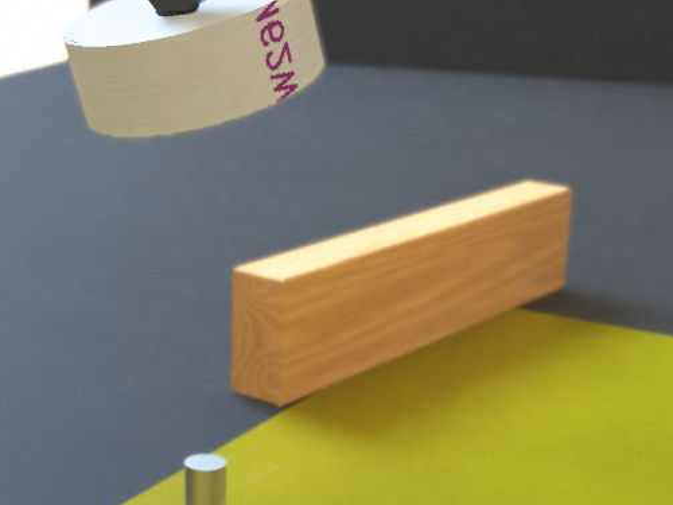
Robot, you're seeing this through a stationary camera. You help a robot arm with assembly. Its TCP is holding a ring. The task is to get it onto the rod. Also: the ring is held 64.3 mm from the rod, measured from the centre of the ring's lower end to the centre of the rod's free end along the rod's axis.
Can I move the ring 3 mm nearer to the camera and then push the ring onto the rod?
Not yet. That move goes the wrong way. Tilt the ring's upper end 15° to the right and 8° further from the camera, pivoting on its bottom. Move the ring 3 mm further from the camera. Then slide it straight on.
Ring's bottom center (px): (205, 91)
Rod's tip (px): (205, 462)
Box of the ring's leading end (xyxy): [88, 48, 324, 138]
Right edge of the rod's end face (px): (226, 462)
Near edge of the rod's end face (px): (205, 470)
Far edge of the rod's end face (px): (205, 454)
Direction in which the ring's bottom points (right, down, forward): [0.23, 0.88, 0.41]
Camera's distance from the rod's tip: 25.1 cm
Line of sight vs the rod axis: 67°
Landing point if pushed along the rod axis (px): (202, 469)
